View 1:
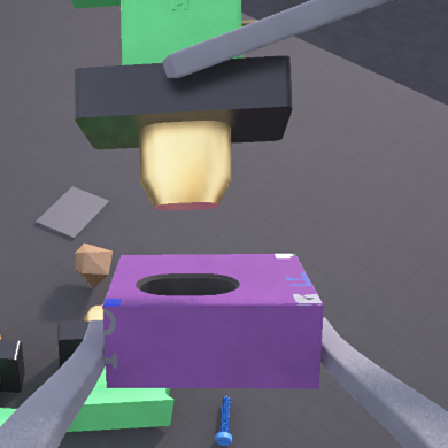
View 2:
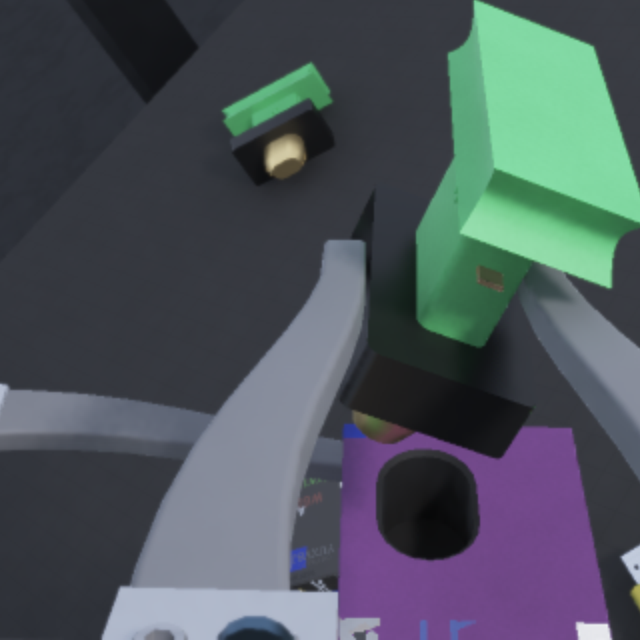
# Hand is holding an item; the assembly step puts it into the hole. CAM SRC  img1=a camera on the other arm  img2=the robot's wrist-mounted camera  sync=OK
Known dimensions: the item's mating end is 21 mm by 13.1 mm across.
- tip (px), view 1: (186, 206)
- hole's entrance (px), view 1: (187, 283)
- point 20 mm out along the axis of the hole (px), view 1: (186, 204)
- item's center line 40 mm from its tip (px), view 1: (181, 35)
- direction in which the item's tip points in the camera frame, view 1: [0.02, 1.00, -0.07]
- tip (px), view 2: (379, 411)
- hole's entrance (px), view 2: (427, 501)
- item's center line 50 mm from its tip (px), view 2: (508, 174)
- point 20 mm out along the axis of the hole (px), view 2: (431, 418)
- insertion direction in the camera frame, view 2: [0.01, 0.85, 0.53]
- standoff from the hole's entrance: 21.3 mm
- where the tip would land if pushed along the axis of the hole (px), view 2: (377, 500)
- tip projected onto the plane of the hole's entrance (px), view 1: (187, 295)
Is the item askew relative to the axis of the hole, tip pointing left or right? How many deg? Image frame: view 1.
right, 1°
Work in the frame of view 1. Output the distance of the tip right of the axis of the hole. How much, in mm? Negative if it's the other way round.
-0.1
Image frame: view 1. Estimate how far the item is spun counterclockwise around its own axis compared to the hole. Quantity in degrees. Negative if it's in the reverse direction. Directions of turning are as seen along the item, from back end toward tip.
-2
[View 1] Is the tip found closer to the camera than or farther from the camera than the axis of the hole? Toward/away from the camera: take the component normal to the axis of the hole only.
closer
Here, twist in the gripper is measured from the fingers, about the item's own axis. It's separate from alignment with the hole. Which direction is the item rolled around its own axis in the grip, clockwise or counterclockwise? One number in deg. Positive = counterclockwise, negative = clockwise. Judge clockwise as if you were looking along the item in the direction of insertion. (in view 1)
-2
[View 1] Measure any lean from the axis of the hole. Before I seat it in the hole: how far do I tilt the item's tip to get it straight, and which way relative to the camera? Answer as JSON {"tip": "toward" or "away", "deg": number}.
{"tip": "away", "deg": 22}
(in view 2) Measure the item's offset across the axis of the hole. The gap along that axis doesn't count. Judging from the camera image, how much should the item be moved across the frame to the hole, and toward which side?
8.8 mm toward the right
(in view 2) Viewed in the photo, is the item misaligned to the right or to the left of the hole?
Left
